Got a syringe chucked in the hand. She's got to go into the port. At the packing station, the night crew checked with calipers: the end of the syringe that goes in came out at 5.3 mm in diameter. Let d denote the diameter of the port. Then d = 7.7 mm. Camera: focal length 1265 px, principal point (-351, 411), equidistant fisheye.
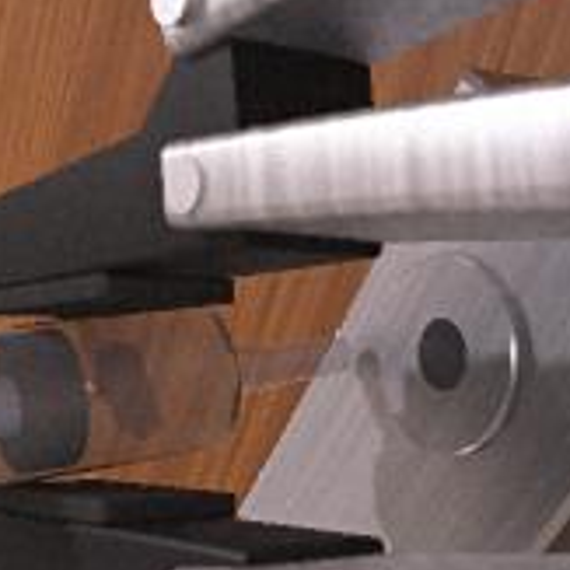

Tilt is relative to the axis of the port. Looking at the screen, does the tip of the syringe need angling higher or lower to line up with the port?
Lower
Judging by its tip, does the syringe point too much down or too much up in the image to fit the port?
up
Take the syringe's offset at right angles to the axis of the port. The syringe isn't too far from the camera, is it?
Yes, it is.
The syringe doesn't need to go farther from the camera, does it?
No, it doesn't.
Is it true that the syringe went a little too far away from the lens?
Yes
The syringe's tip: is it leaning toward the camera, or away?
toward
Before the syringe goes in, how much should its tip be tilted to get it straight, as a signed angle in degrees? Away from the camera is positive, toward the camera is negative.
+7°
